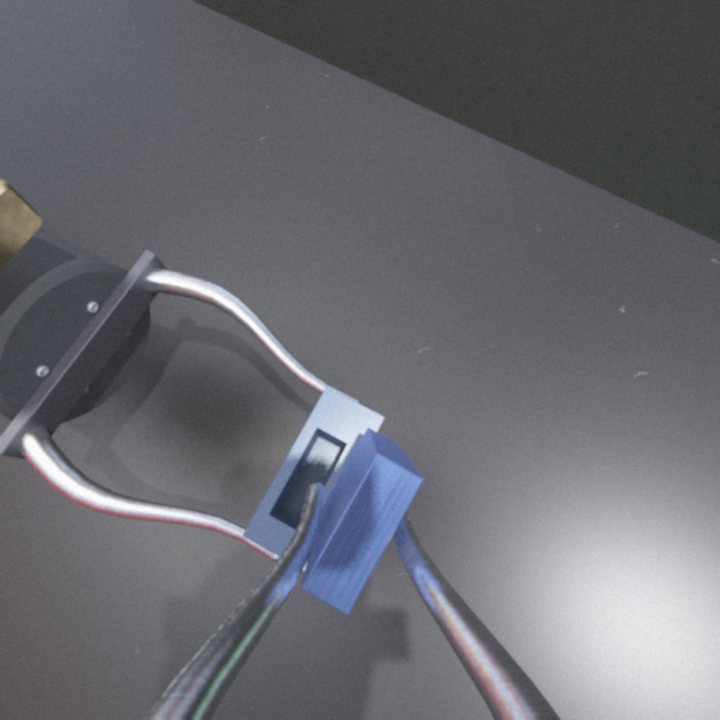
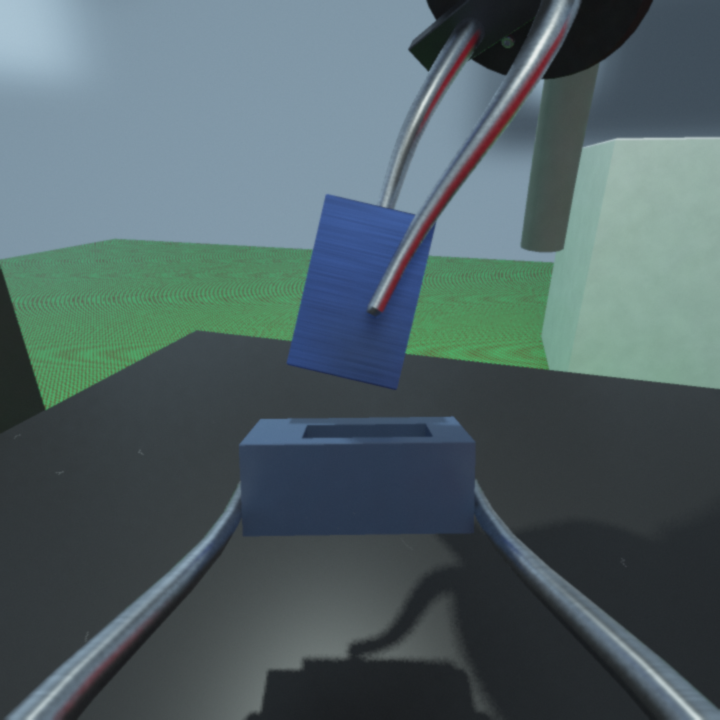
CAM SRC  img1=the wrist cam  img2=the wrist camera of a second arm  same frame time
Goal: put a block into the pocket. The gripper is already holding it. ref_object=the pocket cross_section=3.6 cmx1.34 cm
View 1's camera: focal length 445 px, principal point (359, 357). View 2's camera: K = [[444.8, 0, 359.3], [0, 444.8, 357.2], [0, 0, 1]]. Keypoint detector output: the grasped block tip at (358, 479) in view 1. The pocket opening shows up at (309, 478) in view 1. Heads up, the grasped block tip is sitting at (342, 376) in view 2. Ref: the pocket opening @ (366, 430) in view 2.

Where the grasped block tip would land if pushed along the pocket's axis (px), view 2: (343, 416)
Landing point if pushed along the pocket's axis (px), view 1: (356, 481)
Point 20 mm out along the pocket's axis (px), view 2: (366, 361)
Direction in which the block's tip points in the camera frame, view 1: [-0.02, 0.04, 1.00]
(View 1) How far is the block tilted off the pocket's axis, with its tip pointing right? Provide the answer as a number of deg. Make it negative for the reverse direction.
1
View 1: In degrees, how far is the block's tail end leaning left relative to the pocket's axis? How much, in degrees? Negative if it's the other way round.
1
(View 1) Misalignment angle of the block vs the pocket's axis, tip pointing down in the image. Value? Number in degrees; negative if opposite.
-15
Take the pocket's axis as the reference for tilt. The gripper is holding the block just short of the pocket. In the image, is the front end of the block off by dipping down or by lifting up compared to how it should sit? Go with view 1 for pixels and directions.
up
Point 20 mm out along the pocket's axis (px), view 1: (305, 475)
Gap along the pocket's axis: 13.3 mm
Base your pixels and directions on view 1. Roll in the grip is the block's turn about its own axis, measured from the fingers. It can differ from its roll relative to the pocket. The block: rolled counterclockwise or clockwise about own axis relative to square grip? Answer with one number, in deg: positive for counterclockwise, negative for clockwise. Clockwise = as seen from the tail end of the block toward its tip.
-29
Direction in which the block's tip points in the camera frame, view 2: [-0.23, 0.97, 0.02]
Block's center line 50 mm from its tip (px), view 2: (378, 223)
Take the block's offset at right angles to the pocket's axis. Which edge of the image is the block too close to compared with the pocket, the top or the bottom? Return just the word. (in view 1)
bottom
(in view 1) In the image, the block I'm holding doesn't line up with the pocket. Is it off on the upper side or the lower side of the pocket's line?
lower
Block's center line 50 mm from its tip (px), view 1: (362, 528)
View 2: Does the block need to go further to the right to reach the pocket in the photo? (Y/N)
Y
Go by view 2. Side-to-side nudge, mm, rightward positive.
7.2 mm
